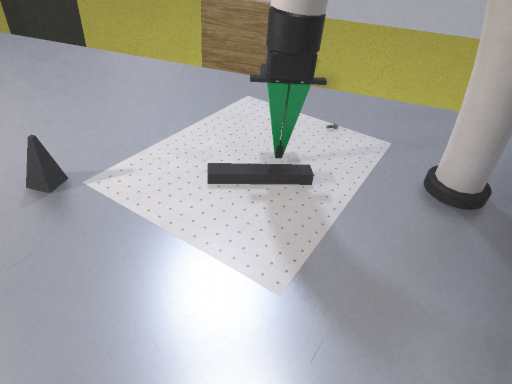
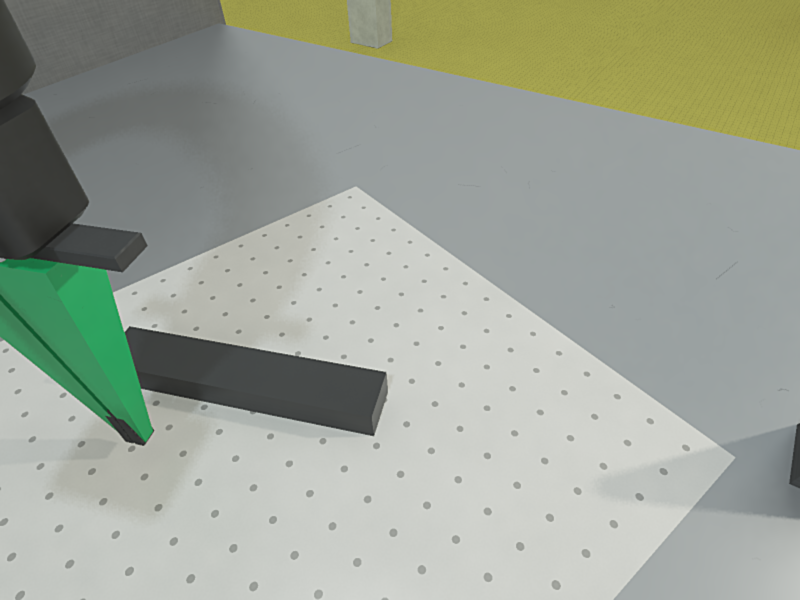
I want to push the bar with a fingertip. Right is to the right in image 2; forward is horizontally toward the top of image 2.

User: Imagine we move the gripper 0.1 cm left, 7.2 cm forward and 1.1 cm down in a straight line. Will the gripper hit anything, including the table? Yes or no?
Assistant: Yes
